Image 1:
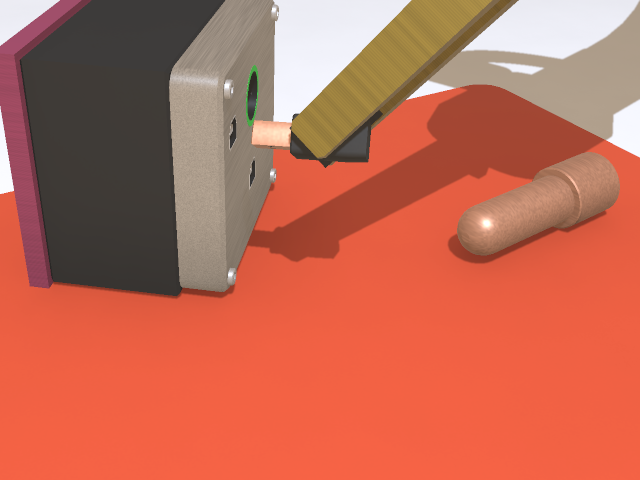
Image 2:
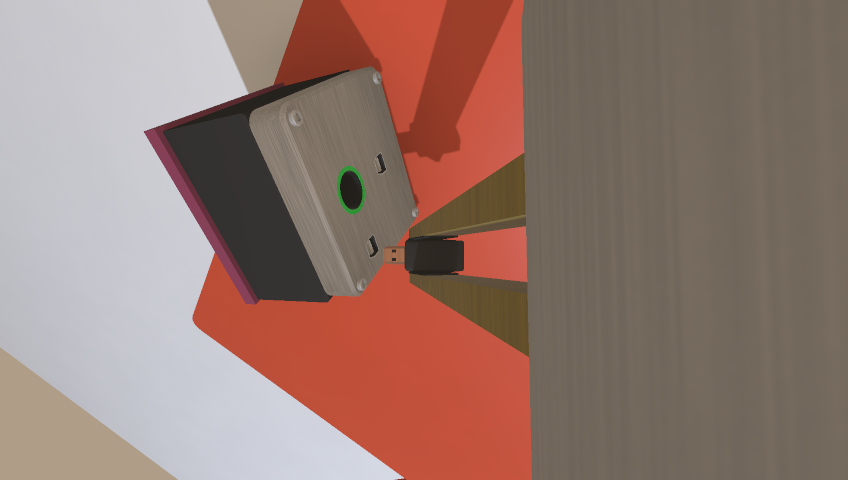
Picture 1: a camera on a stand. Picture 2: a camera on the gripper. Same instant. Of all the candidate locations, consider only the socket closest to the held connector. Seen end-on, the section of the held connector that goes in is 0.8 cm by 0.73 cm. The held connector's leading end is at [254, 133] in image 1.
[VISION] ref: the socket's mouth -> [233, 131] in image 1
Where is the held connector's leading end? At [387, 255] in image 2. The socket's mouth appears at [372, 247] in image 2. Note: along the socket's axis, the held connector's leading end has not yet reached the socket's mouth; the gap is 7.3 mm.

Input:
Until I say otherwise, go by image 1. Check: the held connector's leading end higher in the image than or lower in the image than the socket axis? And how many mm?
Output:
0 mm
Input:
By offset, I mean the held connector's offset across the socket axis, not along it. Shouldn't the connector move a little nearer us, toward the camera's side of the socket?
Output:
No
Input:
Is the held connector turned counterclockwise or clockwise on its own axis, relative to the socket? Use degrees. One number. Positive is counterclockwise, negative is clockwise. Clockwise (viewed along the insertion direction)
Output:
-33.7
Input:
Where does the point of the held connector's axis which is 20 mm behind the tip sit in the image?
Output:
[320, 138]
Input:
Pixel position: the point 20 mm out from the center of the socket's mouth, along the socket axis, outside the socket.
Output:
[298, 138]
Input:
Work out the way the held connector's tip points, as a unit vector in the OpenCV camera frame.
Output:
[-0.99, -0.08, 0.12]
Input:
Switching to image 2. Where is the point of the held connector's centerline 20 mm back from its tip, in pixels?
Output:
[427, 255]
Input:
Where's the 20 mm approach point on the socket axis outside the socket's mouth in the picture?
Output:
[412, 246]
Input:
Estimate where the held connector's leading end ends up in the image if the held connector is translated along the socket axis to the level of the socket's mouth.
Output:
[372, 255]
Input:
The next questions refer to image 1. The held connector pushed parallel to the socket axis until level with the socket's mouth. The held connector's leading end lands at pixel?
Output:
[230, 131]
